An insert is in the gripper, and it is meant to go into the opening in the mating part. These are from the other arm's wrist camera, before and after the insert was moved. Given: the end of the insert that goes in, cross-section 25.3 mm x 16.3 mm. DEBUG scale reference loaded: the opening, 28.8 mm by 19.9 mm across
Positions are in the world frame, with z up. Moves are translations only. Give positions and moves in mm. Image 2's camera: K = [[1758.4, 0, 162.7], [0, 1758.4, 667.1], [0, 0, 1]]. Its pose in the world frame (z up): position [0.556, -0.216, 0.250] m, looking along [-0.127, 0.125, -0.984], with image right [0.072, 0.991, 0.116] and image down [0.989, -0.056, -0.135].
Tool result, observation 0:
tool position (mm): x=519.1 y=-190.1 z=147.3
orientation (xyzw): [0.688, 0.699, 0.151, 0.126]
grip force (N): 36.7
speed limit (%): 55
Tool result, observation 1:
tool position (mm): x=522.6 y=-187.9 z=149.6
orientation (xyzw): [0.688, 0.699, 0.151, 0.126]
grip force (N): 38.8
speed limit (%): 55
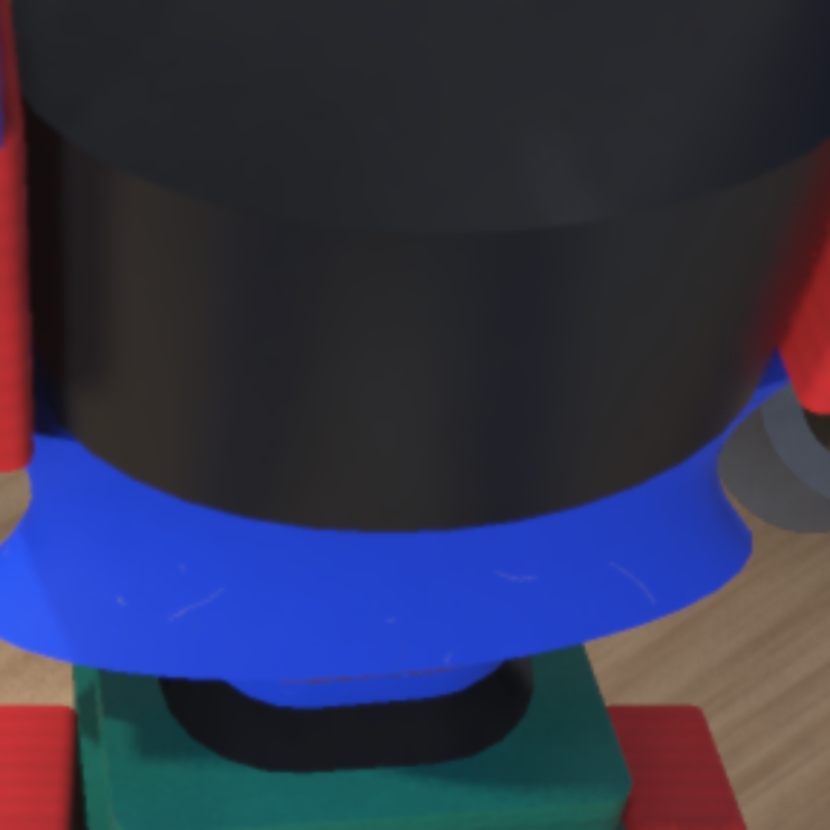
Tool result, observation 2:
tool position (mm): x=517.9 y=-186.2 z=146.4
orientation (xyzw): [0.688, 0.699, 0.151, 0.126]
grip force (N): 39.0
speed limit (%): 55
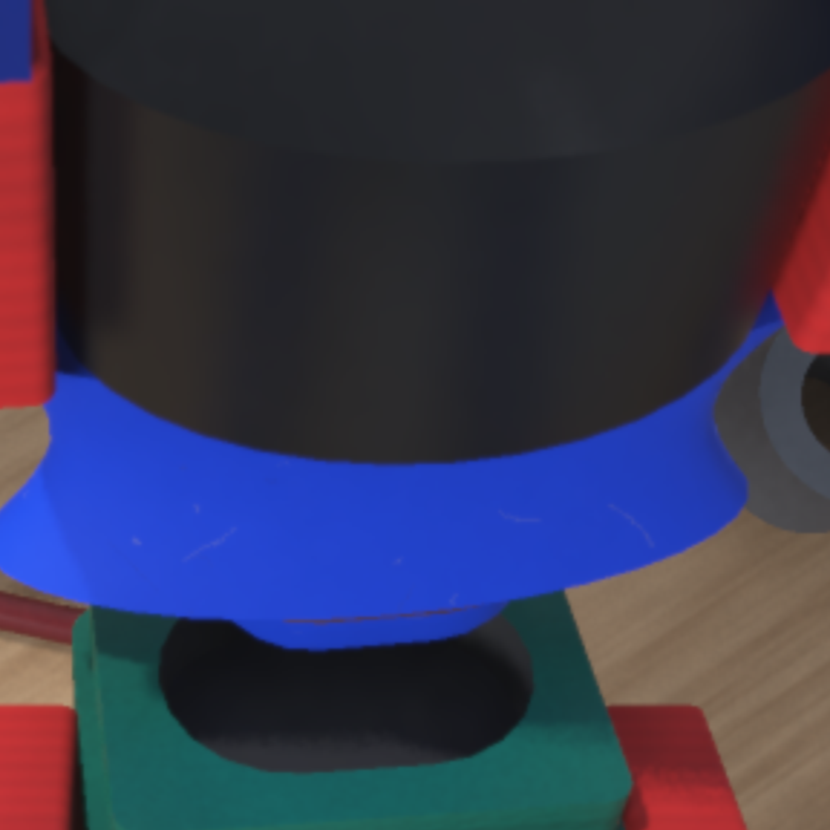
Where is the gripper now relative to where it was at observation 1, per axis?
x=-4.7 y=1.7 z=-3.2

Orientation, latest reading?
[0.688, 0.699, 0.151, 0.126]

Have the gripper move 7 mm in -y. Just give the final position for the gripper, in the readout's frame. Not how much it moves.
x=517.9 y=-193.2 z=146.4
